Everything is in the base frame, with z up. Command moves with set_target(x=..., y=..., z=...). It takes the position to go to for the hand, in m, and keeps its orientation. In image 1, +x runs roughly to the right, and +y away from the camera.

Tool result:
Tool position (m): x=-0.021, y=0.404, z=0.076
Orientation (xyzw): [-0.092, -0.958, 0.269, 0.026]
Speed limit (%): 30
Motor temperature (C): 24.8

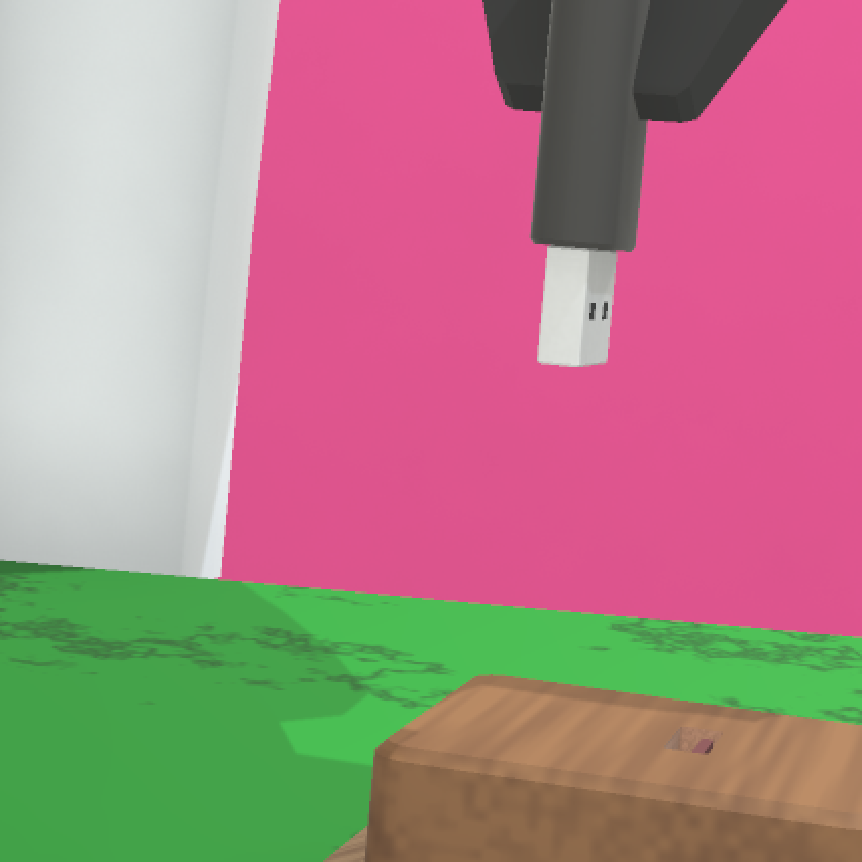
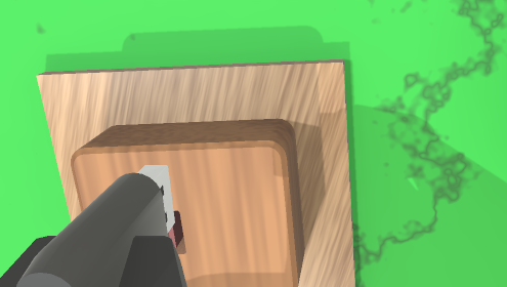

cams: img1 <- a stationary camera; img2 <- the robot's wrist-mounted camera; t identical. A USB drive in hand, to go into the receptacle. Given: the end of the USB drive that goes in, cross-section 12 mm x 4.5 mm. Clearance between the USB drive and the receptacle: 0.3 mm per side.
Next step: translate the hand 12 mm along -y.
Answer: set_target(x=-0.021, y=0.392, z=0.076)
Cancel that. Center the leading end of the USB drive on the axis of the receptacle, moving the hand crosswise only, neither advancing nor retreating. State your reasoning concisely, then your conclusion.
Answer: Now at x=-0.021, y=0.404, z=0.076
Move by x=0.017, y=0.024, z=0.000
x: -0.021 + 0.017 = -0.004
y: 0.404 + 0.024 = 0.428
z: 0.076 + 0.000 = 0.076
Final answer: set_target(x=-0.004, y=0.428, z=0.076)
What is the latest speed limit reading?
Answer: 30%
